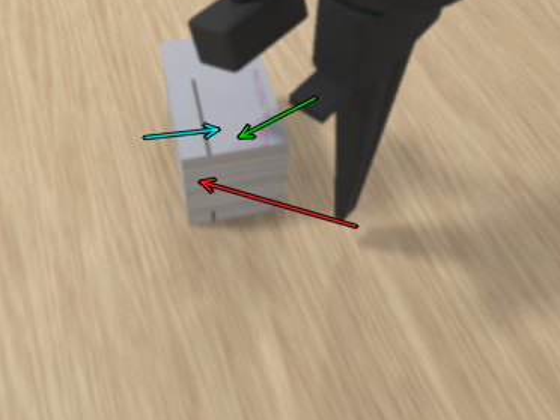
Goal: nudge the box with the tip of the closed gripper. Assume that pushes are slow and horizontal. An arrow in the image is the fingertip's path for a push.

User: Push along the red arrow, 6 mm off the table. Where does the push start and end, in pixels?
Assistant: From [356, 226] to [201, 182]

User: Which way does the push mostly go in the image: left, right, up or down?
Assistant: left

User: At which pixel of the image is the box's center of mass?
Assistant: [221, 125]

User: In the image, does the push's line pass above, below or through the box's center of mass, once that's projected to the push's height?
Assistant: Below it

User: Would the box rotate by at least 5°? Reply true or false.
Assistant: true
